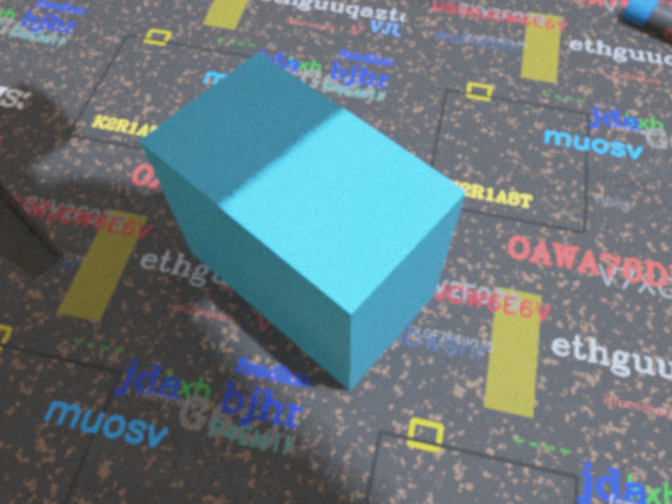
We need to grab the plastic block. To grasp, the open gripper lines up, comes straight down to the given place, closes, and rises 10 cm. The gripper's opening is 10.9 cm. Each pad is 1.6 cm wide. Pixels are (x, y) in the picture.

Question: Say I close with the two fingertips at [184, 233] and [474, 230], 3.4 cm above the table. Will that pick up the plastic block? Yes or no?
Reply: No
